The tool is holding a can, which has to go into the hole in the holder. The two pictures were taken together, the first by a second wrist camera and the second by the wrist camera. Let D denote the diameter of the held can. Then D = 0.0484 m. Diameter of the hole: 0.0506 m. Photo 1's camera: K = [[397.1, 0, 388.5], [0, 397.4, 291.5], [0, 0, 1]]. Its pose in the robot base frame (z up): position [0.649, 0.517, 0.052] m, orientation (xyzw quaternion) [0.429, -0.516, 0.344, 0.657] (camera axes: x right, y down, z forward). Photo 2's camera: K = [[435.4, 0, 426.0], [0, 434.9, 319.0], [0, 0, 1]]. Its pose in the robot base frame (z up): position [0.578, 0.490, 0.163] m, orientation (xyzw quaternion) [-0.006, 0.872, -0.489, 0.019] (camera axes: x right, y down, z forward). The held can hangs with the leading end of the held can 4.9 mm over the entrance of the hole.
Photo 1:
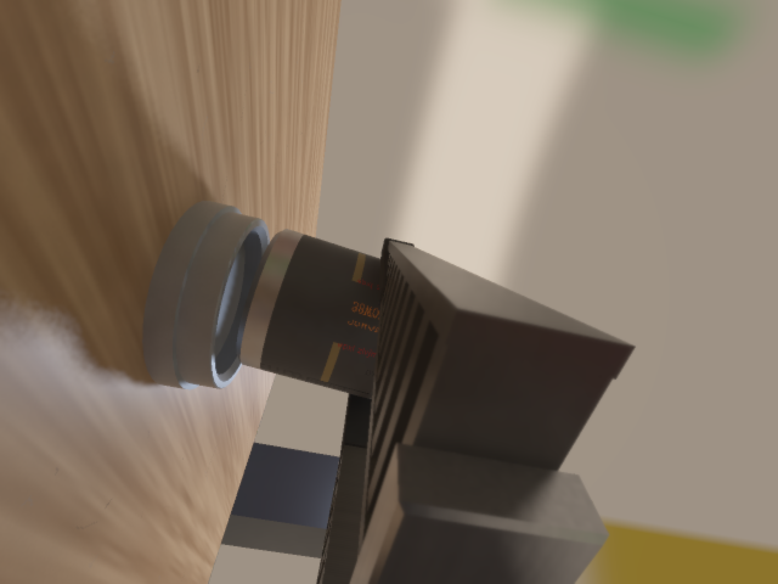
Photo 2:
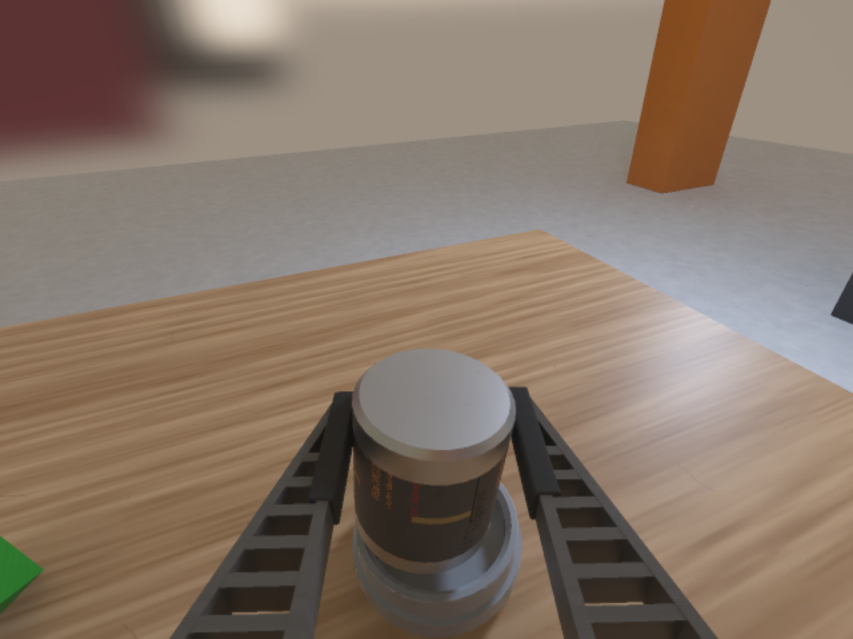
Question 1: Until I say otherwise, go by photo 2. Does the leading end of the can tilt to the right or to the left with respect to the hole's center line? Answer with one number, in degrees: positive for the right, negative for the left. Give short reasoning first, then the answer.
Leading end at (422, 508)
50 mm back along its center line: (433, 405)
If it were straight, that would be at (417, 405)
The difference has a component of 16.2 px to the right
At about 3.32 px/mm, that's 16.2 / 3.32 = 4.9 mm
Its tail end leans asin(4.9 / 50) = 6° that way, so its leading end points to the left
Answer: -6
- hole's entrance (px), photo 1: (245, 303)
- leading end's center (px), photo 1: (260, 294)
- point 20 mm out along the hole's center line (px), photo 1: (302, 314)
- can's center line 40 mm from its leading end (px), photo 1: (371, 326)
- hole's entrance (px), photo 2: (436, 516)
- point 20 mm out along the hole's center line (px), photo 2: (435, 480)
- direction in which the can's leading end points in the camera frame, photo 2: [-0.07, 0.85, 0.52]
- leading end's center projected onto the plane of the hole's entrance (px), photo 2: (423, 517)
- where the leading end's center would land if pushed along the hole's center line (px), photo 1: (246, 291)

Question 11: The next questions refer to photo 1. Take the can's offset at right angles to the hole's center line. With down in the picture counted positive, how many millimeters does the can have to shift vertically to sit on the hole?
4.0 mm

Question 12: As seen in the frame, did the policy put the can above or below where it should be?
Above
